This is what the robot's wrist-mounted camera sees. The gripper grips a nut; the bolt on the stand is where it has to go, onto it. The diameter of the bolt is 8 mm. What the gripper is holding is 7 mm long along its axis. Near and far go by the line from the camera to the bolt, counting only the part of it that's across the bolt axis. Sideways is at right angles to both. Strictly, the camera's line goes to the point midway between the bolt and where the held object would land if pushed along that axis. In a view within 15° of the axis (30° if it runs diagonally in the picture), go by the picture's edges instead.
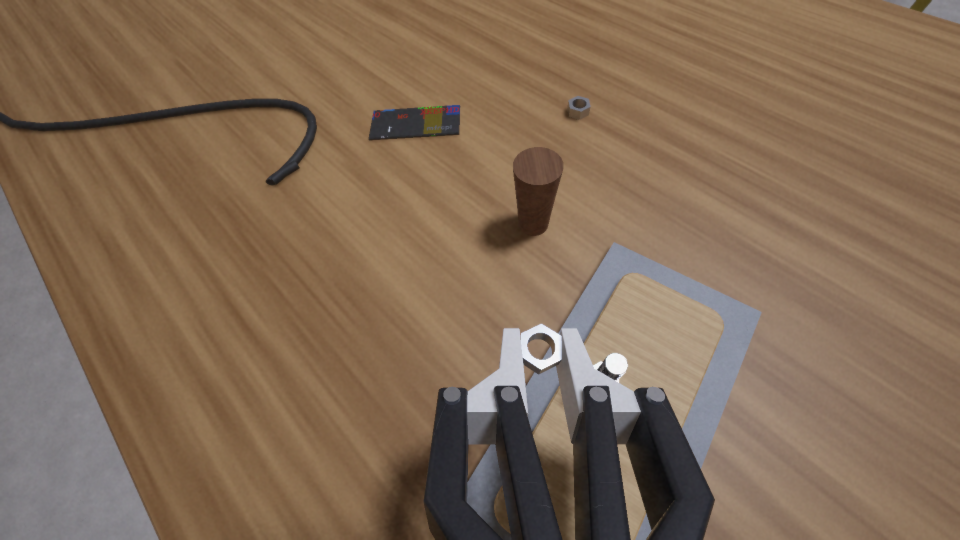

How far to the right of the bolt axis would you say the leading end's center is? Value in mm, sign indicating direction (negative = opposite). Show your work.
Leading end at x=538, y=352, bolt at x=616, y=363
Gap along the axis ≈ 10.9 mm
Pushed straight on, it lands at x=536, y=361
Its miss has a component of 71.6 px to the left
Scale that way ≈ 3.01 px/mm
Offset = 71.6 / 3.01 = 23.8 mm
=> -23.8

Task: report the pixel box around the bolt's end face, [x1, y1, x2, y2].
[605, 352, 627, 374]

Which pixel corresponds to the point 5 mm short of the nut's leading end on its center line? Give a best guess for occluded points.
x=540, y=347

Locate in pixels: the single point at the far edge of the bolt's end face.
x=620, y=354

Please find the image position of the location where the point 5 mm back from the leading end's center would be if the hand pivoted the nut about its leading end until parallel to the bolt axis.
x=539, y=347
